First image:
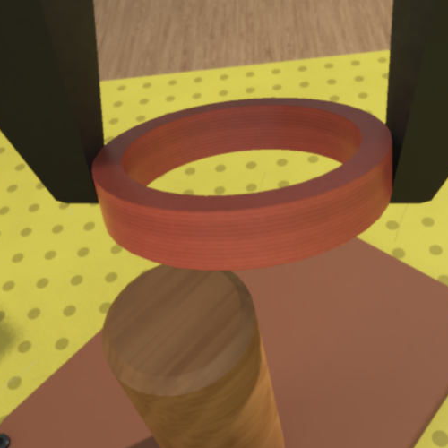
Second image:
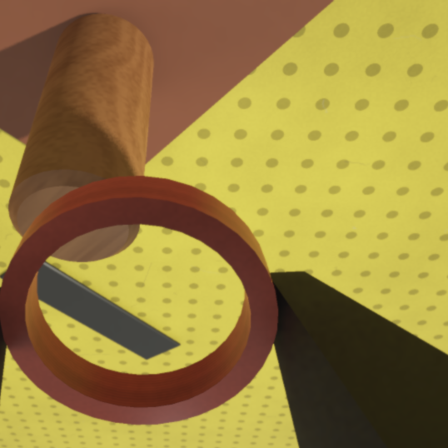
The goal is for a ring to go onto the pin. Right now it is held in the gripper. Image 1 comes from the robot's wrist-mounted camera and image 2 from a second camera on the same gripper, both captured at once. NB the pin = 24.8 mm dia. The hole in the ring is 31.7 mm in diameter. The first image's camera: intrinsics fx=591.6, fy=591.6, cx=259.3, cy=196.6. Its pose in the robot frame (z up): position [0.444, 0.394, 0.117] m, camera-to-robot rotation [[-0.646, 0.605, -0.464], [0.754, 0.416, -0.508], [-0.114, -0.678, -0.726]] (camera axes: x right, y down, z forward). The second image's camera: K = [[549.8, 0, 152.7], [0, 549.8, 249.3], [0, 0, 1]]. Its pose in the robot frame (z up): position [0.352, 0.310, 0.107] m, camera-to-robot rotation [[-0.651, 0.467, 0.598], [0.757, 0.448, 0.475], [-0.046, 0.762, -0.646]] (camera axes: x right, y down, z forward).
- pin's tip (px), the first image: [175, 315]
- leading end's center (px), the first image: [247, 193]
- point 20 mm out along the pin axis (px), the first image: [142, 234]
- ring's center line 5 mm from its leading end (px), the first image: [243, 159]
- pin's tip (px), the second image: [73, 227]
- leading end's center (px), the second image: [140, 295]
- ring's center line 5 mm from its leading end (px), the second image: [138, 314]
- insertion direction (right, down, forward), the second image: [0.05, -0.76, 0.65]
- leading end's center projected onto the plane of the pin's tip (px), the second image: [147, 204]
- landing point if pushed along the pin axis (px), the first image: [262, 274]
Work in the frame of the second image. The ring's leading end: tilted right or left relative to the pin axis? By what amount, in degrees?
right, 2°
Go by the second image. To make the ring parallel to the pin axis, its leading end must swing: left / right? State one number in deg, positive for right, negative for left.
-2
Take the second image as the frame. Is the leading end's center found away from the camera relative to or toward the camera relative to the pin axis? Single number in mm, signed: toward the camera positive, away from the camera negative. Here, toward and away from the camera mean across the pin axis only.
9
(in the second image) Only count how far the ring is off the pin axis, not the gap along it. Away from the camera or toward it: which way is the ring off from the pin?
toward
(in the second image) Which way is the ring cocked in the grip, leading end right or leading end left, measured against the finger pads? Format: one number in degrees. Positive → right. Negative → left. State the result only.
5
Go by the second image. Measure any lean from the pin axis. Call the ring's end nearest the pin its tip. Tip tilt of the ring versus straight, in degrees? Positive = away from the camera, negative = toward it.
+20°
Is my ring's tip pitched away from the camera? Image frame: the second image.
Yes.
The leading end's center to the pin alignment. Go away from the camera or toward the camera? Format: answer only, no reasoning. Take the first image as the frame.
toward
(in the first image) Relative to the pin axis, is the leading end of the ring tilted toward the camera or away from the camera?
toward
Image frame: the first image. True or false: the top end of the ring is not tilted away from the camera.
False
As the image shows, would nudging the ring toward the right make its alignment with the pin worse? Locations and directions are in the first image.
Yes
